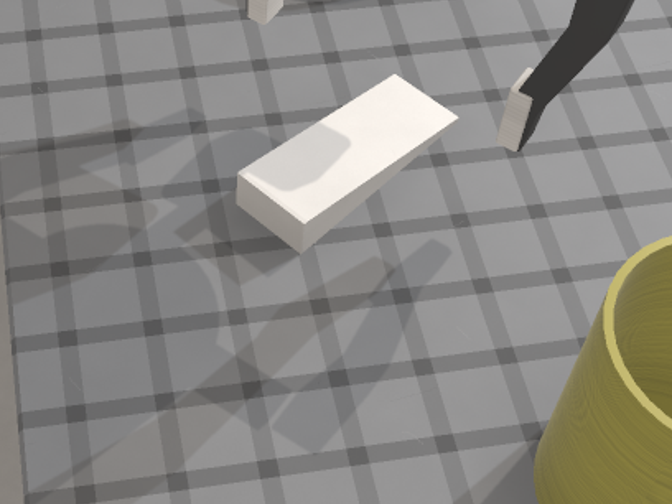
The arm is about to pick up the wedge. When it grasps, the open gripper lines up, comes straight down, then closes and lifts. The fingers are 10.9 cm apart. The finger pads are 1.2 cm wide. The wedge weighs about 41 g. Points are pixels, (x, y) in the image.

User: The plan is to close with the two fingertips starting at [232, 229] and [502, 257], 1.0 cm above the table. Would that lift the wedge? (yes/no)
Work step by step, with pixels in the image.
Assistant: Way in: clear.
The fingers overlap it by 1.0 cm from their tips.
They only catch its edge, so the first finger pushes it aside.
Answer: no
